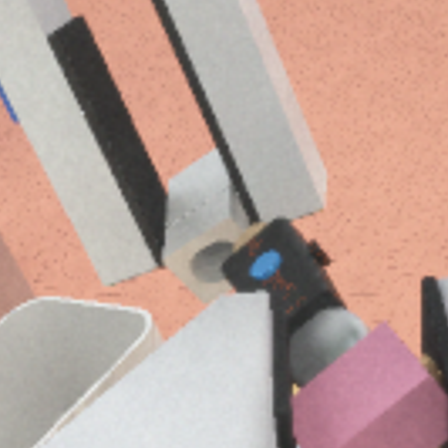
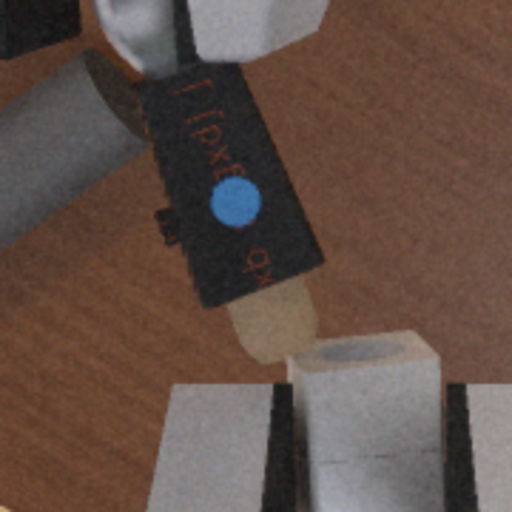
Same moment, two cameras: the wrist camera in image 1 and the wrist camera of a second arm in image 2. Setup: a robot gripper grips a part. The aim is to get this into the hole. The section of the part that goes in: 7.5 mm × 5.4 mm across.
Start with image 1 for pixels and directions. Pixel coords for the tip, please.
(253, 239)
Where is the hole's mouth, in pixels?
(216, 262)
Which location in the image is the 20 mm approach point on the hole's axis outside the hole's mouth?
(217, 346)
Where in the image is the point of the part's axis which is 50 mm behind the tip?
(380, 428)
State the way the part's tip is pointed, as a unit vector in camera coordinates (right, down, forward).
[-0.23, -0.43, 0.87]
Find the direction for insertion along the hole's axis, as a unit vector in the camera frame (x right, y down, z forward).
[0.00, -0.58, 0.81]
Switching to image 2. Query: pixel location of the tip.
(287, 351)
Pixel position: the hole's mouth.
(360, 351)
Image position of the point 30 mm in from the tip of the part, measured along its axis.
(174, 47)
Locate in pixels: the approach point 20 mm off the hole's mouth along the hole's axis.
(349, 141)
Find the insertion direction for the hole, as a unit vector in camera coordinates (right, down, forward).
[0.05, 0.97, 0.22]
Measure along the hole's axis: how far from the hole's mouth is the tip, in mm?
0.9 mm
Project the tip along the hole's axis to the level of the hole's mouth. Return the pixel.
(287, 360)
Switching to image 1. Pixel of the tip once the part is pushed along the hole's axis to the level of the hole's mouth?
(253, 236)
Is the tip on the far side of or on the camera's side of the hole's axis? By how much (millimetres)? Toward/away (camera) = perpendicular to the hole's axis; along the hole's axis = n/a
Camera's side, 4.4 mm
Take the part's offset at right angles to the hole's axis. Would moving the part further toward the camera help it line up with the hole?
No
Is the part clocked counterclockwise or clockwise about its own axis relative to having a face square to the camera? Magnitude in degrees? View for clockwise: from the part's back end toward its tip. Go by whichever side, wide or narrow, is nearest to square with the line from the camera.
Counterclockwise, 8°
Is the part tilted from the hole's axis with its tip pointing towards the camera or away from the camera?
Away
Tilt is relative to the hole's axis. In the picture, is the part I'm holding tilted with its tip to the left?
Yes
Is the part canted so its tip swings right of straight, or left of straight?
Left
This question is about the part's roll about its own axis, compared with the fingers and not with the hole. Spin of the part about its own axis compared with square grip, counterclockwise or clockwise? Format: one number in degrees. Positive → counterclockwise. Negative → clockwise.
33
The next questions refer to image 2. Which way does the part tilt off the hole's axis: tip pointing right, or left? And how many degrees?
Right, 16°
